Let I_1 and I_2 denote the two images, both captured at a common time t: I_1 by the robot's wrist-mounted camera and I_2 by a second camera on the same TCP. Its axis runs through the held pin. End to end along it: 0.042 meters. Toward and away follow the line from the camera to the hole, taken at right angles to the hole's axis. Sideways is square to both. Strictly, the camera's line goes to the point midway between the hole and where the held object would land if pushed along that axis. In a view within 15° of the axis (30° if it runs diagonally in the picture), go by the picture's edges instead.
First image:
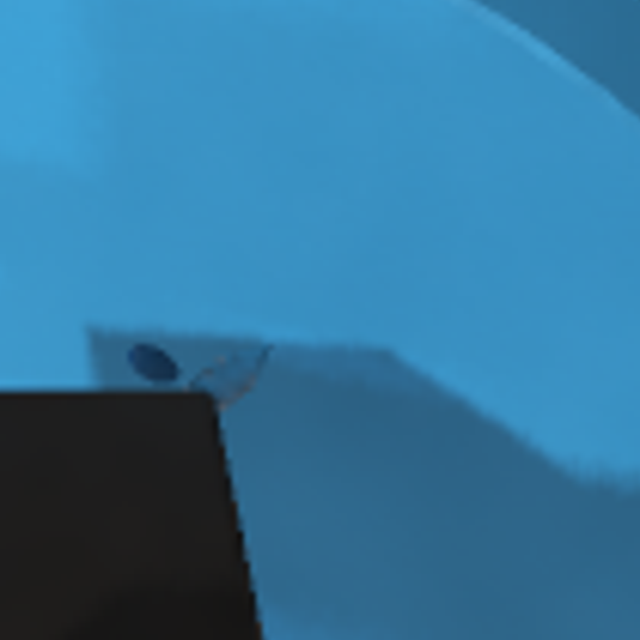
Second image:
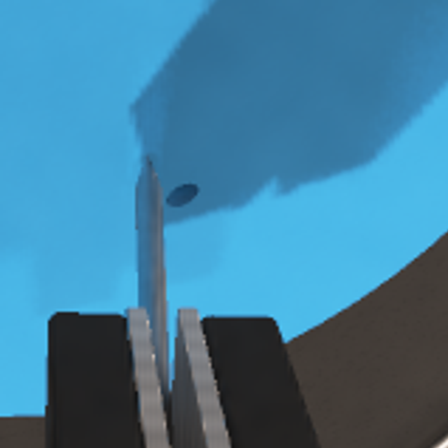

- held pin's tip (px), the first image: [268, 347]
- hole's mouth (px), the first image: [153, 364]
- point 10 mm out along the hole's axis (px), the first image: [70, 503]
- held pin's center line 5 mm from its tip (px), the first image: [218, 387]
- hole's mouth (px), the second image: [182, 195]
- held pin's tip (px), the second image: [146, 156]
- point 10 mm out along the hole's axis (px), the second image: [232, 288]
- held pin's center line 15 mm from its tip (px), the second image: [153, 323]
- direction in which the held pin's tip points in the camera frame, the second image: [0.03, -0.84, 0.54]
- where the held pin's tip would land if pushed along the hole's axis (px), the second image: [145, 154]
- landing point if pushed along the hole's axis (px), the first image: [269, 344]
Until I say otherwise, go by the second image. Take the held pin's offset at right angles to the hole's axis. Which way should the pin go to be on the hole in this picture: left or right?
right
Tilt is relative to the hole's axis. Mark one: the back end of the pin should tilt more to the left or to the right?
right
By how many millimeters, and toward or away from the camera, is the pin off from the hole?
7.8 mm toward the camera.
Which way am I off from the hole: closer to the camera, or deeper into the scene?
Closer to the camera.
